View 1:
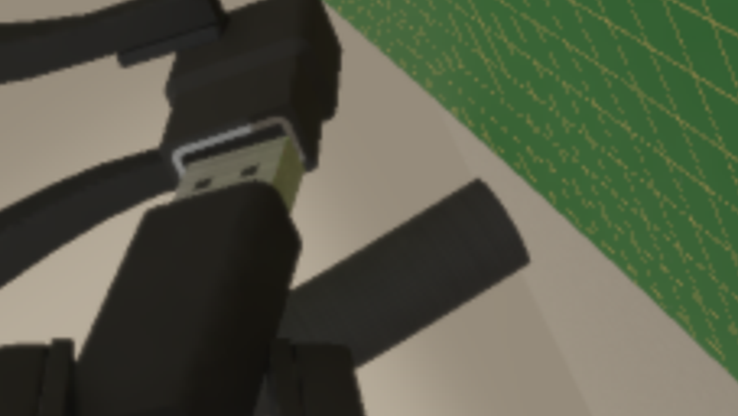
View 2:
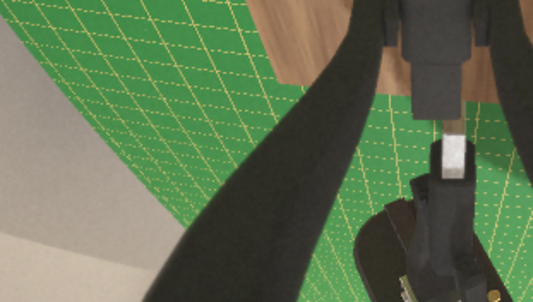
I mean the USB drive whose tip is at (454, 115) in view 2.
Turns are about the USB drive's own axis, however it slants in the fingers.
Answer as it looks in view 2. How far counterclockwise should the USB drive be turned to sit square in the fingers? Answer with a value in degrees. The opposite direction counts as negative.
25.8

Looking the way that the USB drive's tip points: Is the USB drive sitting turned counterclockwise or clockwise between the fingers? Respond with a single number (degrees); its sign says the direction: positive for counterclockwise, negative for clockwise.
25.8

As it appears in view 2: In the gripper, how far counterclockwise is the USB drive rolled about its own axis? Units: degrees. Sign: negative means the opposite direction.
-25.8

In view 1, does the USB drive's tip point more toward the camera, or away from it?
away

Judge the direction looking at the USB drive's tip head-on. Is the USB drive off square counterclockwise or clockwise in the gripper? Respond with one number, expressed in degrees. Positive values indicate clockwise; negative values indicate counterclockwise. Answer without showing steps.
25.8
